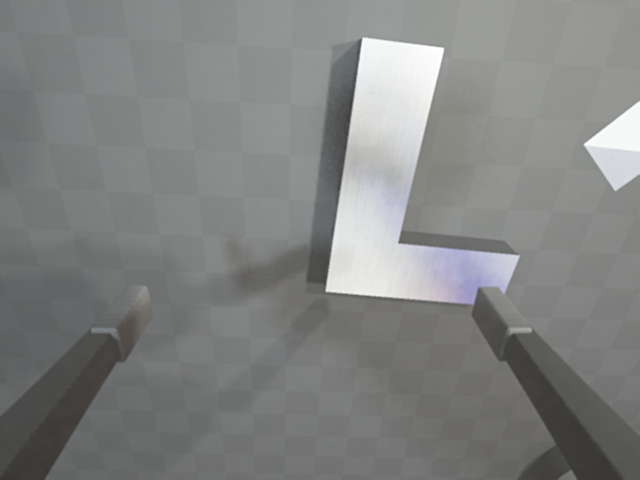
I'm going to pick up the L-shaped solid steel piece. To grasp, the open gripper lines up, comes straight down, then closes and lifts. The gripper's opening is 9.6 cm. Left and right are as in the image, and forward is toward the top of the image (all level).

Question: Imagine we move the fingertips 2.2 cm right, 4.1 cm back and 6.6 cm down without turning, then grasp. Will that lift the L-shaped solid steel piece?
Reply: No

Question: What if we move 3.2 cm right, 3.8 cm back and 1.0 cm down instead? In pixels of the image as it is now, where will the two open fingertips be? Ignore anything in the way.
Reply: (270, 369) and (530, 368)

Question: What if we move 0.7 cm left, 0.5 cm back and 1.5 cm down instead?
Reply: (150, 286) and (432, 287)

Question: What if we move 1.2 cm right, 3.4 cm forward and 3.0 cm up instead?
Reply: (114, 244) and (631, 246)

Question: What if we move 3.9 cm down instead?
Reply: (190, 241) and (436, 242)
